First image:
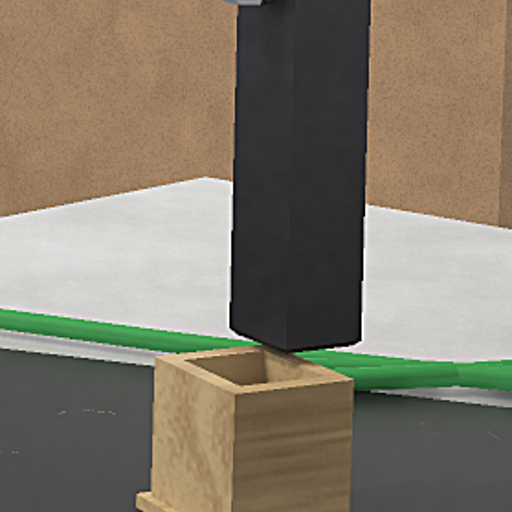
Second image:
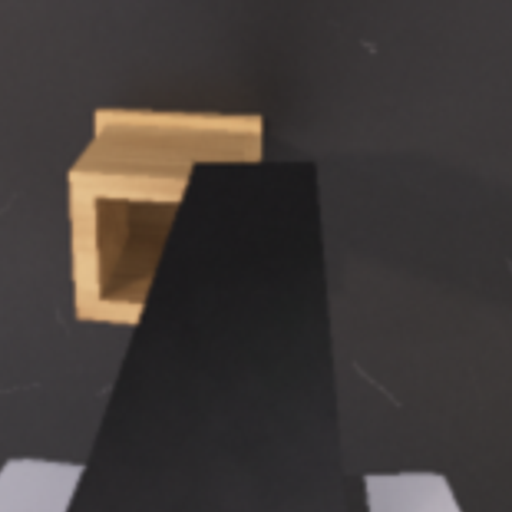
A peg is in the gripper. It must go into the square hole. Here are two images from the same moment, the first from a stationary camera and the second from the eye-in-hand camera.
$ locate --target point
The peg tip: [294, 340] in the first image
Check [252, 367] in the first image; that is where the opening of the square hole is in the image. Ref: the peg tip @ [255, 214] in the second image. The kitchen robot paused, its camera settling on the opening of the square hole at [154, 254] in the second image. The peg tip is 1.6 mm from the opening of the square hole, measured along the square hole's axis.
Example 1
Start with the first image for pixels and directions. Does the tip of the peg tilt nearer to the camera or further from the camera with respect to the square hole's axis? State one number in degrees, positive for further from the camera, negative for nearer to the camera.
-1

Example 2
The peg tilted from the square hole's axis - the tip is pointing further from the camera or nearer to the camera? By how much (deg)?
nearer, 1°

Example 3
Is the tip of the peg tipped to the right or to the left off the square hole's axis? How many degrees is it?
0°

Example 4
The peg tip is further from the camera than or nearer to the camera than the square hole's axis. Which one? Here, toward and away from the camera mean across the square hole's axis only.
further

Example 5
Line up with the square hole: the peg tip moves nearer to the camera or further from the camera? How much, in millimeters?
nearer, 16 mm

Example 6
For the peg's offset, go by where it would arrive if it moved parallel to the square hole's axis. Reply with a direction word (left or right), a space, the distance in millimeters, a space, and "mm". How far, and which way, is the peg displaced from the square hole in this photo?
right 8 mm

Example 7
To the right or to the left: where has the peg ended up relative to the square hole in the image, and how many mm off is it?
To the right, 8 mm
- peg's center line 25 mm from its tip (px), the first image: [297, 211]
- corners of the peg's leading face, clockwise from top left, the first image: [237, 334], [301, 327], [352, 345], [287, 353]
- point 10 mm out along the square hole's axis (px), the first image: [254, 314]
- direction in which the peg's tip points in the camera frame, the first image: [-0.02, 1.00, 0.05]
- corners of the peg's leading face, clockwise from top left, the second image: [202, 166], [307, 167], [307, 260], [205, 259]
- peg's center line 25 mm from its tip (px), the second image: [247, 289]
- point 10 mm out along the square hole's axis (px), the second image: [144, 283]
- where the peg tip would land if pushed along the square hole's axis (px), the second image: [256, 210]
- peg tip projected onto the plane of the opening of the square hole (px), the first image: [294, 348]
